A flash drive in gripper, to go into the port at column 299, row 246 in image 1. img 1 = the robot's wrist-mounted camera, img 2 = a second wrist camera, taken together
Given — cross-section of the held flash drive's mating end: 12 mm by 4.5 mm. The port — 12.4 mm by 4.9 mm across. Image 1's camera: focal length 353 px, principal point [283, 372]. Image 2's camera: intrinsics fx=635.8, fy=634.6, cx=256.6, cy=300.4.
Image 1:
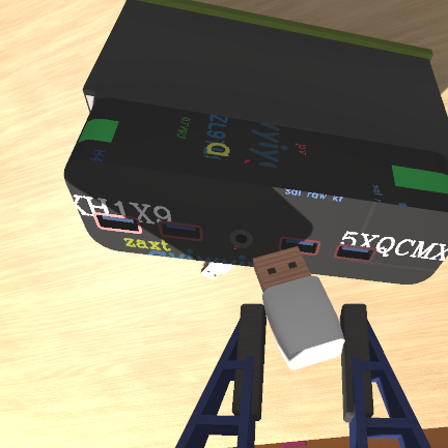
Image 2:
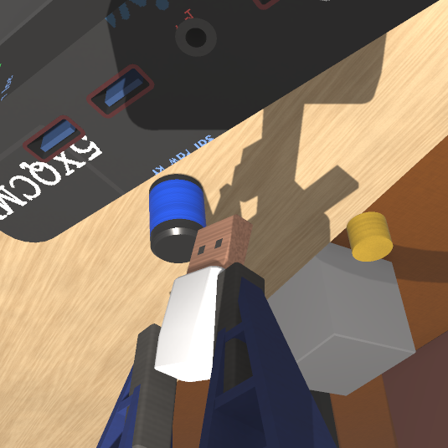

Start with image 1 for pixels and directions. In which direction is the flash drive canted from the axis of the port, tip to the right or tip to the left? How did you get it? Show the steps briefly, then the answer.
Tip at [275, 258]
30 mm back along its center line: [316, 354]
If it were straight, that would be at [271, 360]
The difference has a component of 44.6 px to the right
At about 4.54 px/mm, that's 44.6 / 4.54 = 9.8 mm
Its tail end leans asin(9.8 / 30) = 19° that way, so its tip points to the left
=> Left
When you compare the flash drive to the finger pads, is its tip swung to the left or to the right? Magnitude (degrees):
20° left
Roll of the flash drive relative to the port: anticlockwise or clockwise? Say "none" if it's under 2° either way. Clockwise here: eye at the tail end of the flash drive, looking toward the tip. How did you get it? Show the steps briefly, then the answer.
Across its tip, its midline runs from [253, 264] to [297, 252]
Matched to the port, that would run from [253, 261] to [297, 255]
So it's rolled about 11° anticlockwise
=> Anticlockwise
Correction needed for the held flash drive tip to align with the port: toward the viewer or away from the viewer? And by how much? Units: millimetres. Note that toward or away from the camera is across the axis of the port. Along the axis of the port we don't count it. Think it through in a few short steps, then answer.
Image 1: tip at [275, 258], port at [299, 246]
Image 2: tip at [225, 226], port at [120, 92]
Let g be the gap along the axis, d the offset away from image 1's camera, and s the offset to the right in image 1
s ≈ -6.9 mm
In image 1 it looks 2.8 mm out along the axis: 0.7 g + 0.72 d + 0.03 s = 2.8
In image 2 it looks 20.5 mm out along the axis: 0.58 g - 0.4 d + 0.71 s = 20.5
Solving: g = 27.9 mm, d = -23.0 mm
=> 23.0 mm away
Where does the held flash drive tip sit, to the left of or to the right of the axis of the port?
Left
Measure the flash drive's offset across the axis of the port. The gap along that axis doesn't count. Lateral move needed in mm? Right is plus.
6.9 mm
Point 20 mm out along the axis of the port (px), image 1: [299, 291]
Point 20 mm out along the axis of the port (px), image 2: [110, 155]
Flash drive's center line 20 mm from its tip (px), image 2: [201, 320]
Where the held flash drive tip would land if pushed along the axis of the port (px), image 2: [223, 135]
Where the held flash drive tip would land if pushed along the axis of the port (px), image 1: [278, 186]
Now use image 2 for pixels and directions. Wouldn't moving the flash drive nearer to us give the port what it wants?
Yes
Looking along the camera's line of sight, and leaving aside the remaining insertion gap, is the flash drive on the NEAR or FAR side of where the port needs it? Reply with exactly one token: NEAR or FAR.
FAR
